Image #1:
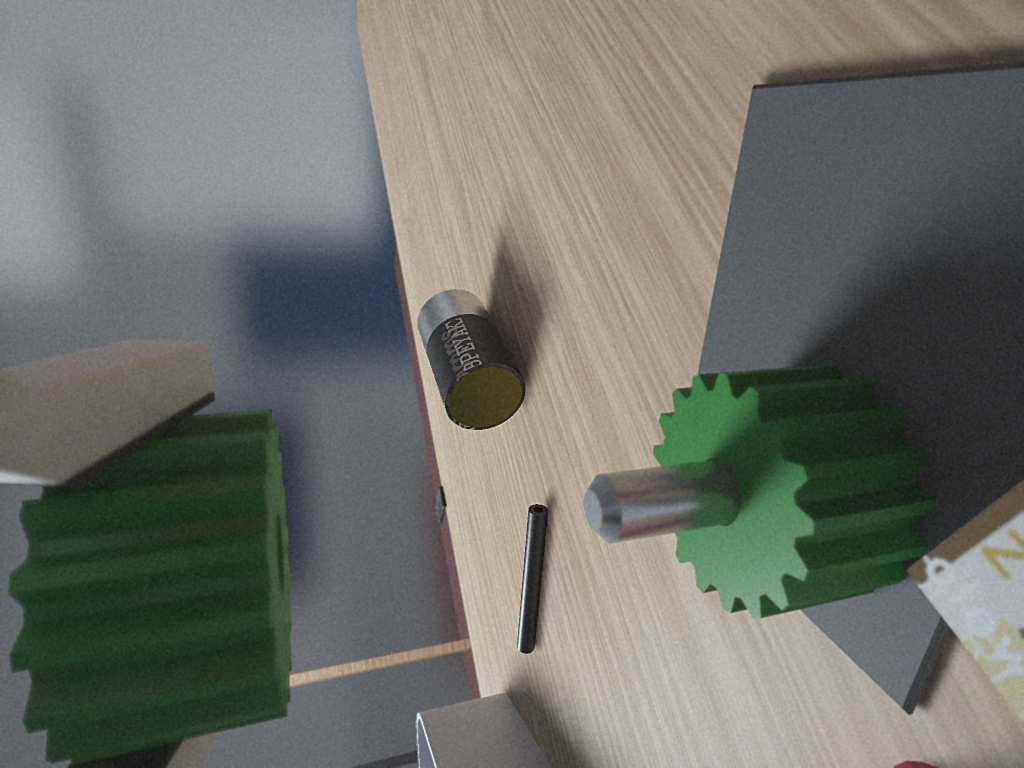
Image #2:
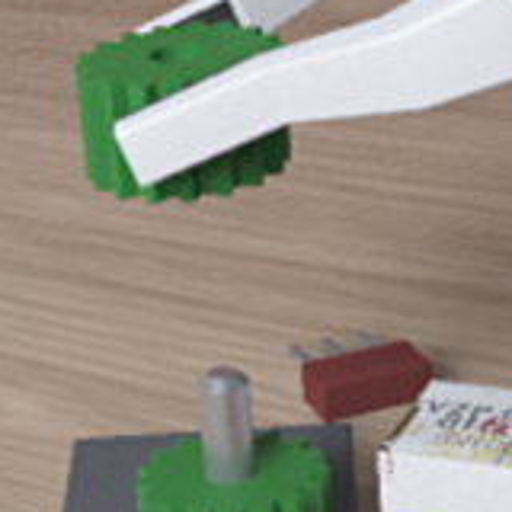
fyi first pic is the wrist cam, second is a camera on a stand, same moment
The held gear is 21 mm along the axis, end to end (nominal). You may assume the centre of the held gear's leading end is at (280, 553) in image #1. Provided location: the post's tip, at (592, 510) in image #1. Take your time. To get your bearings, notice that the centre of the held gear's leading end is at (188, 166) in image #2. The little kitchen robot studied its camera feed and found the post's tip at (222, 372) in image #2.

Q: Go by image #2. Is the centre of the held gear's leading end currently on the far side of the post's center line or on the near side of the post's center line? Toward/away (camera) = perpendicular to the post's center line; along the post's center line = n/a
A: Near side

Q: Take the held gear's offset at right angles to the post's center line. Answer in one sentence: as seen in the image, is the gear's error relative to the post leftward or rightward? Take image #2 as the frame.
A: Its error is leftward.

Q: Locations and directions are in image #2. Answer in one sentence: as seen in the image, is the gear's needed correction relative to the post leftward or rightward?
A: Its needed correction is rightward.
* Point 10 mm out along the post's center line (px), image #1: (525, 520)
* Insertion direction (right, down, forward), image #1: [0.95, -0.07, 0.30]
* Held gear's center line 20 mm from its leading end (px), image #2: (178, 56)
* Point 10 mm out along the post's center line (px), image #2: (217, 322)
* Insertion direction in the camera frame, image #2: [0.14, 0.88, 0.45]
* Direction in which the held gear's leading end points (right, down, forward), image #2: [0.14, 0.88, 0.45]
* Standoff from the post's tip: 41 mm
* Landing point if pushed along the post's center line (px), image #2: (207, 376)
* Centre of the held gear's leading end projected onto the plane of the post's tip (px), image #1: (583, 509)
